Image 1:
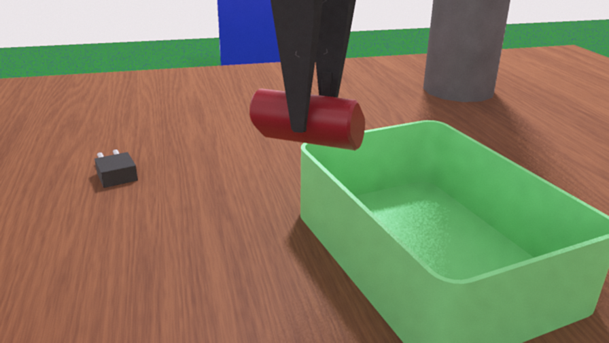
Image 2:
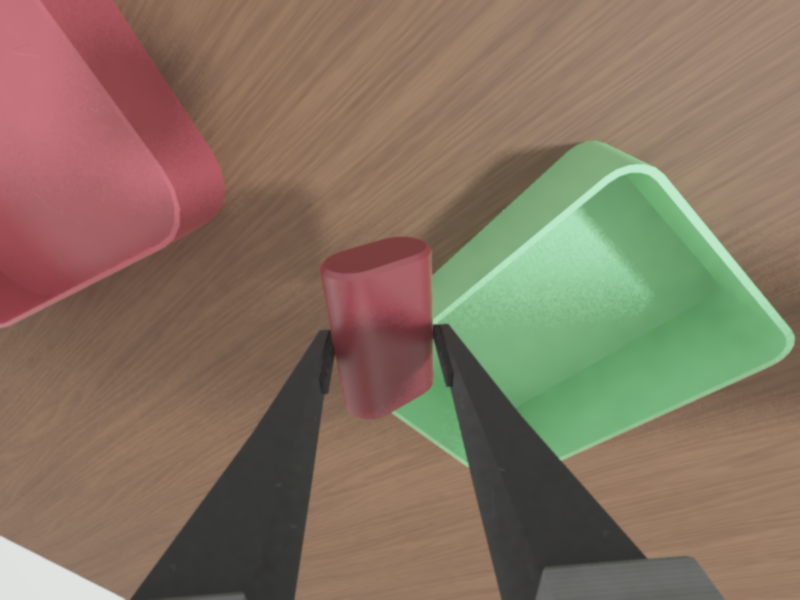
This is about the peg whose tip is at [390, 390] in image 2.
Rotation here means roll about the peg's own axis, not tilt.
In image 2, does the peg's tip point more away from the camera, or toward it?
Away

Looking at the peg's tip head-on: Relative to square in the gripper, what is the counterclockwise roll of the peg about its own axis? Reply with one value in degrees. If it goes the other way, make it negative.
-31
